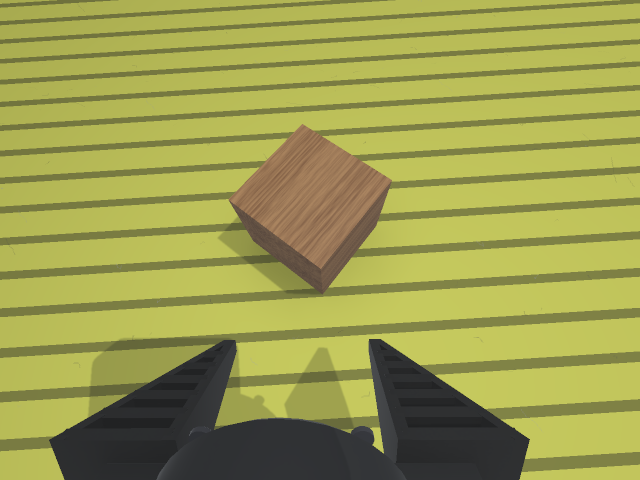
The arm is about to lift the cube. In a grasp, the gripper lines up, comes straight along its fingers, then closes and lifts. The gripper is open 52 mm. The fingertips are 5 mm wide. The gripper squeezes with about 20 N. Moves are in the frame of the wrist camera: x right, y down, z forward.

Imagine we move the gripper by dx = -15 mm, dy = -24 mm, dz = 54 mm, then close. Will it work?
No

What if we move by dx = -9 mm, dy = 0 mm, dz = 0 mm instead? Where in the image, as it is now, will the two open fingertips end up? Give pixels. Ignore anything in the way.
(214, 345) and (346, 344)

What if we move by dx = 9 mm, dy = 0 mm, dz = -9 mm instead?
(255, 353) and (397, 352)

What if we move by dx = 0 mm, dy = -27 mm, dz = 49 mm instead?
(259, 267) and (355, 266)

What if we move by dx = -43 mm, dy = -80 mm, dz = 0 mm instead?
(126, 141) and (257, 139)

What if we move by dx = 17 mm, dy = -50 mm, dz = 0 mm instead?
(279, 217) and (412, 215)
